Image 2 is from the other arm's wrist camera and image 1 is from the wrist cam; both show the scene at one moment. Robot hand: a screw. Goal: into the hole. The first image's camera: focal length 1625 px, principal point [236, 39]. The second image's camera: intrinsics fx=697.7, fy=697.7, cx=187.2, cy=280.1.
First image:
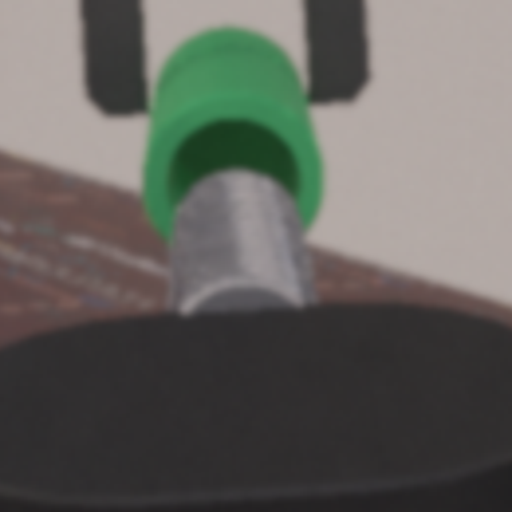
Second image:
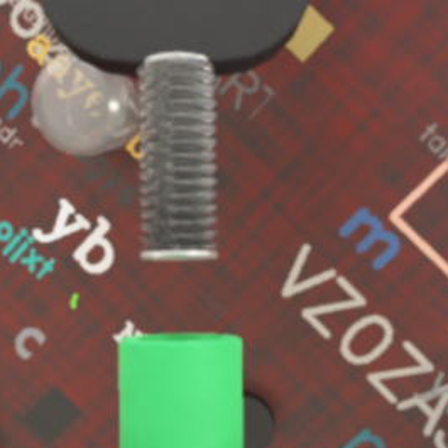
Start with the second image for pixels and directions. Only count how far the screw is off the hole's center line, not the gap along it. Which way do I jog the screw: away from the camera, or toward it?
toward

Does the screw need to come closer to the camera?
Yes.

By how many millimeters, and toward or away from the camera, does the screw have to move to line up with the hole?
1 mm toward the camera.
